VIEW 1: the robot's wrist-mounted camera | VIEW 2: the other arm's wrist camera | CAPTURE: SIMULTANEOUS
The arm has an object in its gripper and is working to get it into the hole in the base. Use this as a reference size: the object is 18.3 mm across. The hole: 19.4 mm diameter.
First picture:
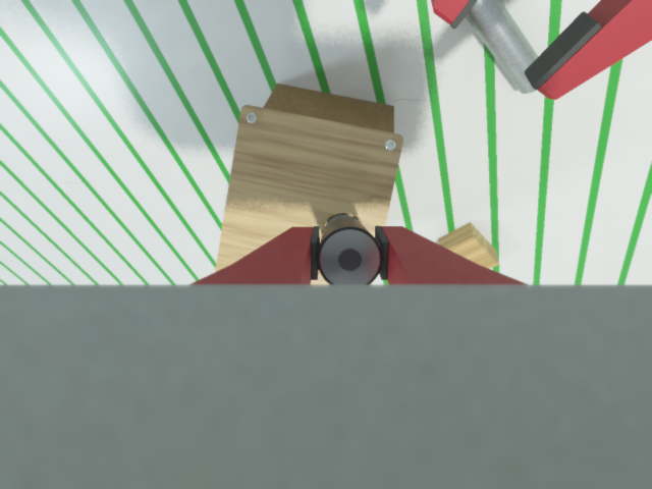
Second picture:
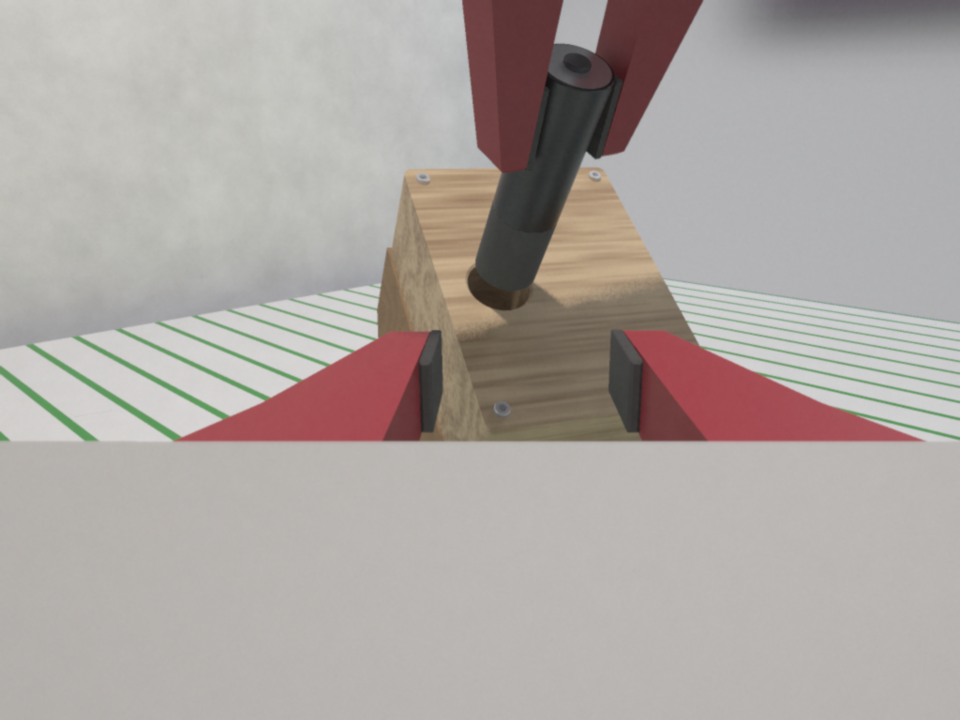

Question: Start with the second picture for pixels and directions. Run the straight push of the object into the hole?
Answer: Yes. It's lined up and straight, so push it straight in.
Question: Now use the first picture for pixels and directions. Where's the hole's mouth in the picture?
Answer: (343, 234)
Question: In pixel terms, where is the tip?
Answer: (343, 235)
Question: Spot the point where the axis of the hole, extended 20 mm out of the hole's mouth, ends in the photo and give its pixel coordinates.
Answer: (344, 238)
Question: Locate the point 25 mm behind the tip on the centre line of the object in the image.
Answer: (345, 242)
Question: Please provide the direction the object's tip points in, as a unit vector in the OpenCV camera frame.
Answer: [0.03, -0.12, 0.99]
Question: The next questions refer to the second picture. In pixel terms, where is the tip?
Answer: (505, 268)
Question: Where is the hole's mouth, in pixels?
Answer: (499, 284)
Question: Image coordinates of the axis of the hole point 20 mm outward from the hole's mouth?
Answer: (516, 235)
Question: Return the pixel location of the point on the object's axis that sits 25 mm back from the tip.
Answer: (528, 203)
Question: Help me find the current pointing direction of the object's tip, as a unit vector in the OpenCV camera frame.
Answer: [-0.21, 0.59, 0.78]
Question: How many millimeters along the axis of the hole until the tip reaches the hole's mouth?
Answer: 7.1 mm
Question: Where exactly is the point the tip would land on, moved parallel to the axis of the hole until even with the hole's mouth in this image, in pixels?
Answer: (499, 284)
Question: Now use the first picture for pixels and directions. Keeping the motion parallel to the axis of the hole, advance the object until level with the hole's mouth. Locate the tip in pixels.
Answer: (343, 233)
